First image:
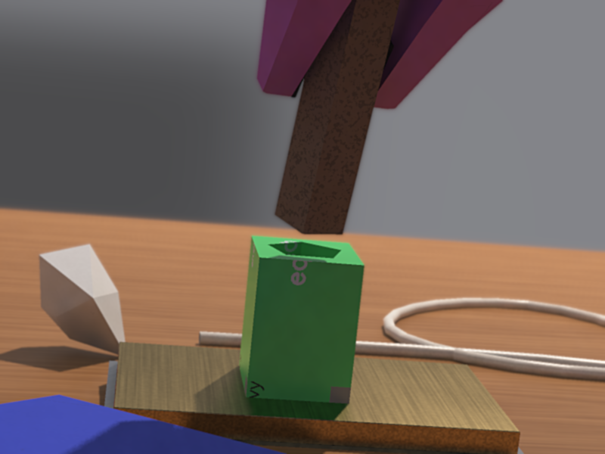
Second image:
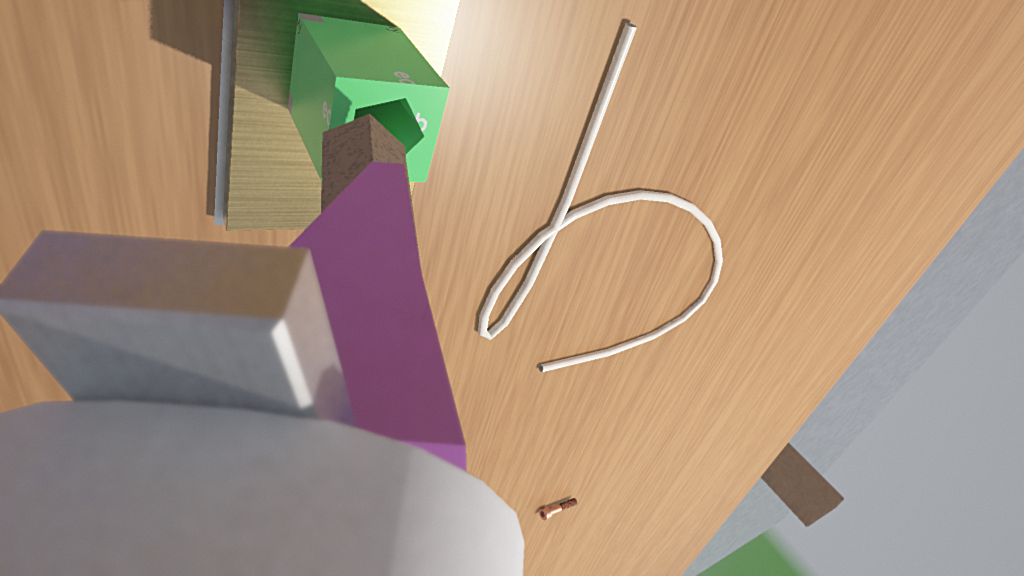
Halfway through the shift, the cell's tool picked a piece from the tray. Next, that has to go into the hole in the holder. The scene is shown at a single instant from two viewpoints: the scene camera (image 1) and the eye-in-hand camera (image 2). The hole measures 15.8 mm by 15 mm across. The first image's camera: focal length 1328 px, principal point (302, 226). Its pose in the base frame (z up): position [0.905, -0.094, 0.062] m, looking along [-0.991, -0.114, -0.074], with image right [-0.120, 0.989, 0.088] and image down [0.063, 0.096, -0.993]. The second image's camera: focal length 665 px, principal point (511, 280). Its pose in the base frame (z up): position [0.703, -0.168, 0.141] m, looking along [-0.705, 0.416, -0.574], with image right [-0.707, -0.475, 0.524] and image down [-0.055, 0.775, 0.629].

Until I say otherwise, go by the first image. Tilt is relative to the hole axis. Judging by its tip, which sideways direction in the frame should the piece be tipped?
Right
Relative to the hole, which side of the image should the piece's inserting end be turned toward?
Right
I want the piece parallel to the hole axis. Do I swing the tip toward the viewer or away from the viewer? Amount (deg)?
13.5° toward
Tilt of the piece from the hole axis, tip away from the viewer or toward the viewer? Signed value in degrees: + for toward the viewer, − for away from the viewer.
-13.5
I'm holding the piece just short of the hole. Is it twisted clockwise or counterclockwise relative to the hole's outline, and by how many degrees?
Counterclockwise, 18.5 degrees.
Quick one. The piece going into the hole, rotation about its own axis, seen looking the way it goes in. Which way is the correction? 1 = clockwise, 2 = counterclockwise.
1
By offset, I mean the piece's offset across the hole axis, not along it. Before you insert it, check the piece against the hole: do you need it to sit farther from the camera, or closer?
Farther
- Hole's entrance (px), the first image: (306, 249)
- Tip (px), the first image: (311, 220)
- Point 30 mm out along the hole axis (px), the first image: (320, 106)
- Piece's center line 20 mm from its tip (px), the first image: (332, 129)
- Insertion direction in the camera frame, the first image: [-0.10, 0.98, 0.18]
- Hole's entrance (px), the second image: (385, 134)
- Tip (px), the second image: (362, 150)
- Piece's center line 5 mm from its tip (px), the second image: (363, 166)
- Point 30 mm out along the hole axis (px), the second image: (442, 225)
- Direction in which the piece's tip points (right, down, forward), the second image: [-0.19, -0.70, 0.69]
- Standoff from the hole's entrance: 7.5 mm
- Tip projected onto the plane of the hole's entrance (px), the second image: (350, 129)
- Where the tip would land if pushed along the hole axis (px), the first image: (307, 256)
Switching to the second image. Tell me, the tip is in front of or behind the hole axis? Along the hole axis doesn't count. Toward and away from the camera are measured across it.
In front
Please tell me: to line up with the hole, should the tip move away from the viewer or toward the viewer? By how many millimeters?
4.6 mm away
